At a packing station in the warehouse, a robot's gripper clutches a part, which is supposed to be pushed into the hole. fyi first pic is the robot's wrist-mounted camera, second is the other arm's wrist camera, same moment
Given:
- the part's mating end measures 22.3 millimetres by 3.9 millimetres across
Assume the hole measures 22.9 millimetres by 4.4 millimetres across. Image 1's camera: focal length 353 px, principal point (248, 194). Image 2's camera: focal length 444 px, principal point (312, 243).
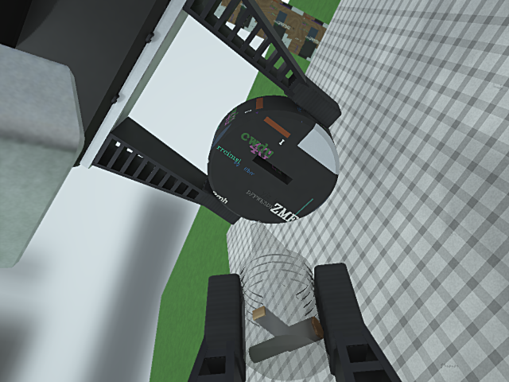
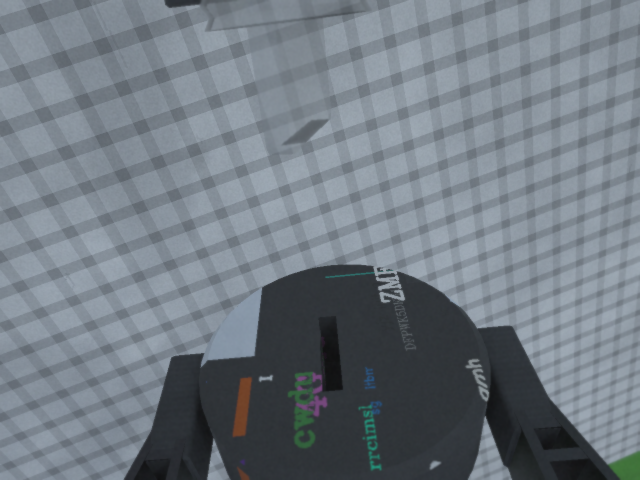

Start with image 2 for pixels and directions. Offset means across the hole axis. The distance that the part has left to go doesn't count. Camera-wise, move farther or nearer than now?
Farther
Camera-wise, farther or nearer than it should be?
Nearer
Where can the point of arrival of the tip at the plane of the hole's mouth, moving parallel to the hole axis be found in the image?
(330, 356)
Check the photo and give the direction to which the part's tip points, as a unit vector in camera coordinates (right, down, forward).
[0.11, 0.88, 0.46]
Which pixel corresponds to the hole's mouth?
(329, 350)
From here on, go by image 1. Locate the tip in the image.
(271, 239)
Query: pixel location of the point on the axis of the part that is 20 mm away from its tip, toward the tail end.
(277, 282)
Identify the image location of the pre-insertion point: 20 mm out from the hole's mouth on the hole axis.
(273, 192)
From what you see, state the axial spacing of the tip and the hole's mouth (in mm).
52.7
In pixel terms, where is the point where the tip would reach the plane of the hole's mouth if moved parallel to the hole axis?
(269, 167)
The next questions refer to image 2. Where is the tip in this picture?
(303, 134)
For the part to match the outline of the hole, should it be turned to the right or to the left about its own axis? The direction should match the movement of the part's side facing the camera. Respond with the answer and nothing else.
Right
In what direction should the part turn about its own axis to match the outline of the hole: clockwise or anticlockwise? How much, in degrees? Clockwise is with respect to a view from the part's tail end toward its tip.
17° anticlockwise
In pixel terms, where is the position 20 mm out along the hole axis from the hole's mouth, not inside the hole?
(321, 283)
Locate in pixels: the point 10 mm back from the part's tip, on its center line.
(295, 70)
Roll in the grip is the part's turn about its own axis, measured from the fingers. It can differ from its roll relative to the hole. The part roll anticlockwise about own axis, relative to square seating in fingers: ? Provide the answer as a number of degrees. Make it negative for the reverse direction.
28
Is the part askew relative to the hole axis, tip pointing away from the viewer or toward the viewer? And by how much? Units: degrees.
6° toward
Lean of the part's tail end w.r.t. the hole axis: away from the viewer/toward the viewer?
Away
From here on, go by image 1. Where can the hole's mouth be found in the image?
(272, 170)
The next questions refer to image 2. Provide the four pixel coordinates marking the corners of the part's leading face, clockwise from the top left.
(269, 154), (311, 119), (330, 119), (293, 154)
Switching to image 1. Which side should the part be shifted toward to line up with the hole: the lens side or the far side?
the far side
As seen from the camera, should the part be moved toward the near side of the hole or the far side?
far
